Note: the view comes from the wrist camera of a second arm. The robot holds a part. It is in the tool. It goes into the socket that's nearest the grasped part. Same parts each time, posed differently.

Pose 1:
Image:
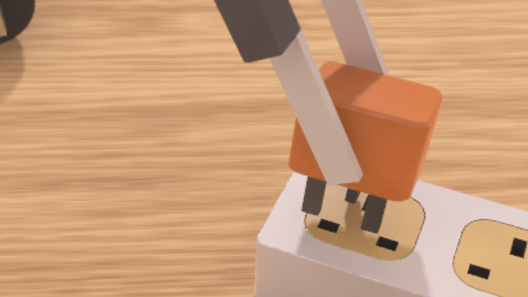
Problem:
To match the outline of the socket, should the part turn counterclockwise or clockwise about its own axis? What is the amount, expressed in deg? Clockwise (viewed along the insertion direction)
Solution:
Clockwise, 0.7°

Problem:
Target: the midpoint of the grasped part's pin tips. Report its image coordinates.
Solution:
[347, 207]

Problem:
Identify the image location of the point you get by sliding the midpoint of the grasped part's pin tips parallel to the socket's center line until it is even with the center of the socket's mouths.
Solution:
[345, 214]

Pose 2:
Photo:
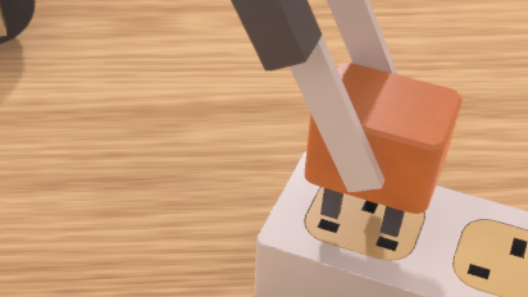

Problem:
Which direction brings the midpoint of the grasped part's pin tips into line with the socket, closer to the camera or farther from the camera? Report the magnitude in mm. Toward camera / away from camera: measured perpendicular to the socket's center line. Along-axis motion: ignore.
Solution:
0 mm

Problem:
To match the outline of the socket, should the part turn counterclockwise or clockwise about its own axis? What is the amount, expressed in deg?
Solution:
0.0°

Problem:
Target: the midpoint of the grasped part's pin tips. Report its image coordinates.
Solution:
[367, 206]

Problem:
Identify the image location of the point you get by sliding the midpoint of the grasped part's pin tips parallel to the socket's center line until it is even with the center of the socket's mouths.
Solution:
[365, 217]

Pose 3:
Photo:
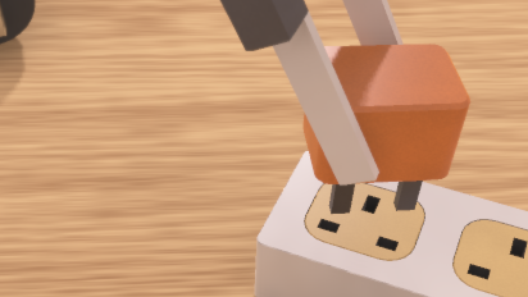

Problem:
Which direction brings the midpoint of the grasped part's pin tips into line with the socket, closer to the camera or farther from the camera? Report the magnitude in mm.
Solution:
Farther, 8 mm

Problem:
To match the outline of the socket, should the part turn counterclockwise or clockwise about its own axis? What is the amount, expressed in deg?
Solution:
Clockwise, 28.4°

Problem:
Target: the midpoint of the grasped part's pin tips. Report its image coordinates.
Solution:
[365, 189]

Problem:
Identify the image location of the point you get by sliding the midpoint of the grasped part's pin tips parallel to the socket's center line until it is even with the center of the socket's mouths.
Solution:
[357, 231]
